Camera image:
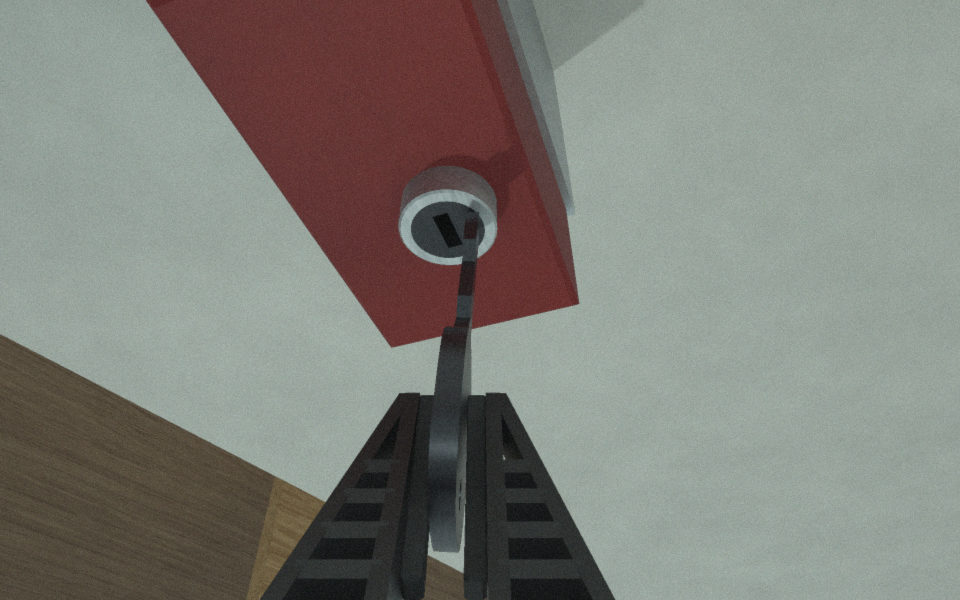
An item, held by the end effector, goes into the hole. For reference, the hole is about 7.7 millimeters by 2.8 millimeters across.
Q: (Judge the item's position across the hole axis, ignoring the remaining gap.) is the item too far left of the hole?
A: no
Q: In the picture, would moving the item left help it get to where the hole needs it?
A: Yes
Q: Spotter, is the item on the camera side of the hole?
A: Yes
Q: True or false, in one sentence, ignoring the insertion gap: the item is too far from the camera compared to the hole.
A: False, it is not too far from the camera.
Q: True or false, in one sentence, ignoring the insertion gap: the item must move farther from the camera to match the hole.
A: True, it must move farther from the camera.
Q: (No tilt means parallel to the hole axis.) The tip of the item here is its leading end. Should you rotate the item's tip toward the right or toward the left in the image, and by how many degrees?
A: Toward the left, 3°
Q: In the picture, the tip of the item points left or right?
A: right
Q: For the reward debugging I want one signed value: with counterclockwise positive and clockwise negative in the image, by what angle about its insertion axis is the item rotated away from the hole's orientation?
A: -19°
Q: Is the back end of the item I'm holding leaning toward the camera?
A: No.
